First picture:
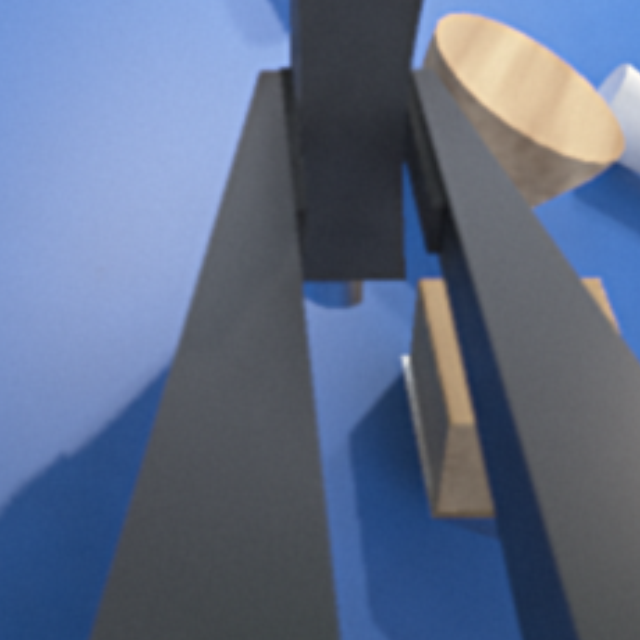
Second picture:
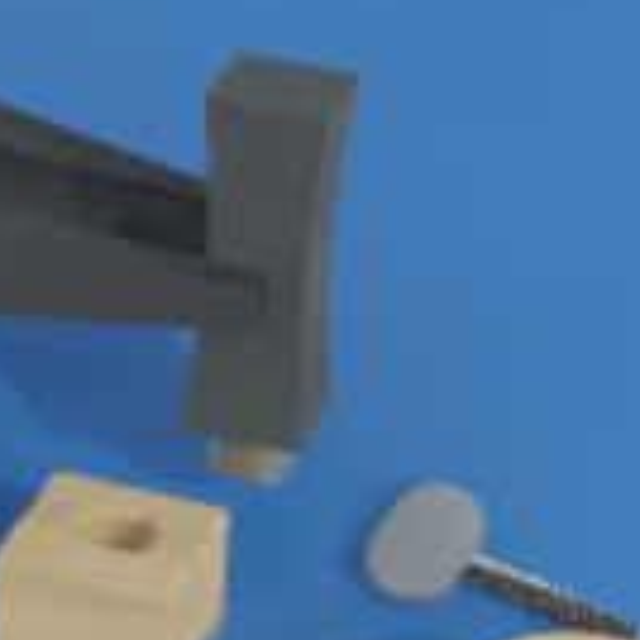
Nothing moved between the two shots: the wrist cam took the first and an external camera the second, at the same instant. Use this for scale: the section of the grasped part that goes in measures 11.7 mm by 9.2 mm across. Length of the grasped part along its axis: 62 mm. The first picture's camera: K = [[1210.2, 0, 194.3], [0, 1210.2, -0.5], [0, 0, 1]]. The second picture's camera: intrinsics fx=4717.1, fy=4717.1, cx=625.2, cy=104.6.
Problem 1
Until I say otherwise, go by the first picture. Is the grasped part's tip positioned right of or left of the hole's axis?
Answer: Left
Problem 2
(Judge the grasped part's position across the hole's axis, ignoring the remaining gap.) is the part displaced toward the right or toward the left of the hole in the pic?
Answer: toward the left
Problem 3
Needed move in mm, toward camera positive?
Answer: 6 mm
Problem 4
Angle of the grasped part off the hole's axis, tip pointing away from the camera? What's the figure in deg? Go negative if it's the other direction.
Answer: 0
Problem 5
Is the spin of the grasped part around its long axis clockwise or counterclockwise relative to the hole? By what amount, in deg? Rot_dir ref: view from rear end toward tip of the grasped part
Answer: Counterclockwise, 1 degree
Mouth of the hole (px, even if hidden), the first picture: (529, 345)
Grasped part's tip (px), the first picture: (334, 281)
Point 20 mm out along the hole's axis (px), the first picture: (548, 233)
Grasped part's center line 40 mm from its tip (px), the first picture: (347, 50)
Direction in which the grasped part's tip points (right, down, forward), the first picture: [0.02, 0.86, 0.51]
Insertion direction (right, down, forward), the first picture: [0.02, 0.86, 0.51]
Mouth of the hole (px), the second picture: (112, 532)
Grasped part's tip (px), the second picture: (251, 467)
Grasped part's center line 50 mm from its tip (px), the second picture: (277, 162)
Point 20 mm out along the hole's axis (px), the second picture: (120, 409)
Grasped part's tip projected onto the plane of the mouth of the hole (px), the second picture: (251, 468)
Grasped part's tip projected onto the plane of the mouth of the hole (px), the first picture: (334, 282)
